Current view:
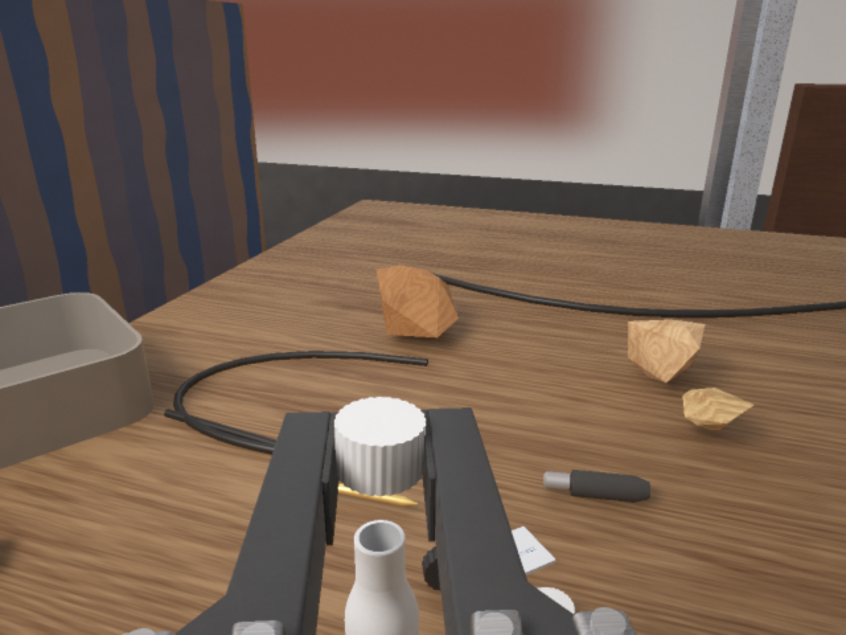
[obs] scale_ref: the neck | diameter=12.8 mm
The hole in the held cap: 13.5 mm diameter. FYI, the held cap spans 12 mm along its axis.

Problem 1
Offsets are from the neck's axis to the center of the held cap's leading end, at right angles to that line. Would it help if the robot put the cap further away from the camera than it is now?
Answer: Yes
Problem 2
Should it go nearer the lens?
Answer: No
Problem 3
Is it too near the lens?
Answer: Yes
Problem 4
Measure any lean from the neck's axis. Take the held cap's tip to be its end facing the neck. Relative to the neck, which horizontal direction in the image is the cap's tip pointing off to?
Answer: Left
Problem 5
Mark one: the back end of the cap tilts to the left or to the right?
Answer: right
